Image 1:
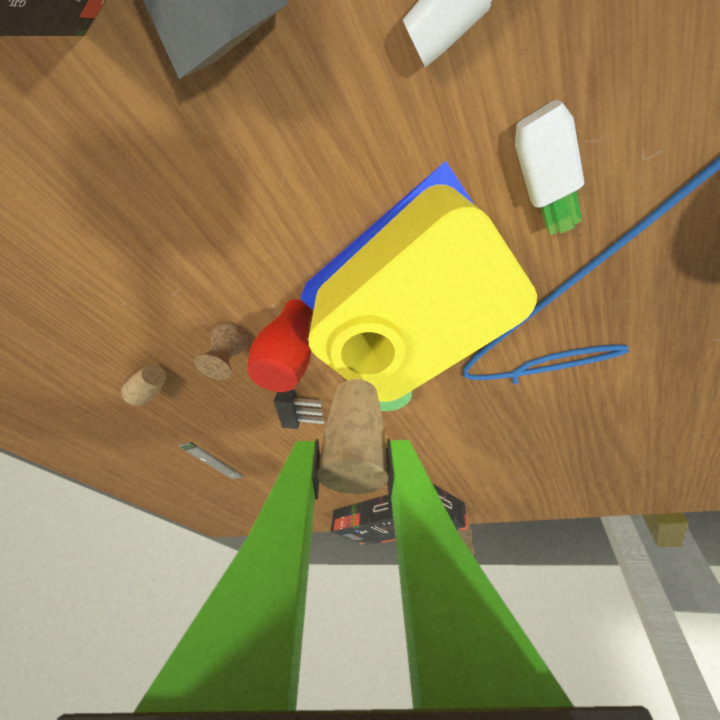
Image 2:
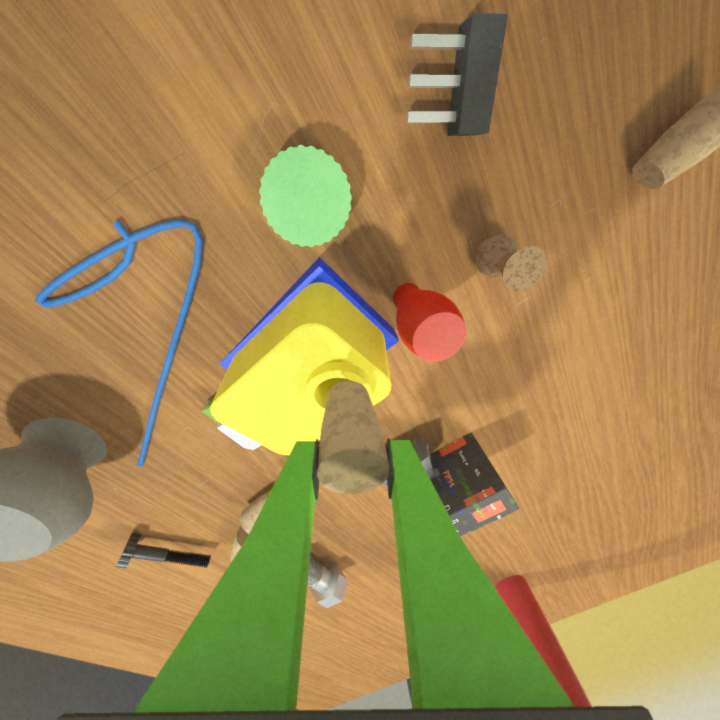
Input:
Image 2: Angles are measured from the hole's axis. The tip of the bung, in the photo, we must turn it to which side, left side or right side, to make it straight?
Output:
right
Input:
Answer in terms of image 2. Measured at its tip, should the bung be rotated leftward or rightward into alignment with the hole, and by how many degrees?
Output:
Rightward, 3°
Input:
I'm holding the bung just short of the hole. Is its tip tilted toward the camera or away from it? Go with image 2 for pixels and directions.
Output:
Away from the camera.
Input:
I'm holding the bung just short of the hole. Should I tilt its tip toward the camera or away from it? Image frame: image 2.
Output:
Toward the camera.
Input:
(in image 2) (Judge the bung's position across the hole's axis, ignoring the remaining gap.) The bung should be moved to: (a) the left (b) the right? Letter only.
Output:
a
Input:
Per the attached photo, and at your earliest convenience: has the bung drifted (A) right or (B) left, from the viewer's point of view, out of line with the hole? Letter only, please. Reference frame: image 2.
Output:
A
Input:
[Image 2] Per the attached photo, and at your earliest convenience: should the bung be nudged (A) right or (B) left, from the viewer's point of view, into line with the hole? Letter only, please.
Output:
B
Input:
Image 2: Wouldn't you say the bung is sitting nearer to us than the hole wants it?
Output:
Yes
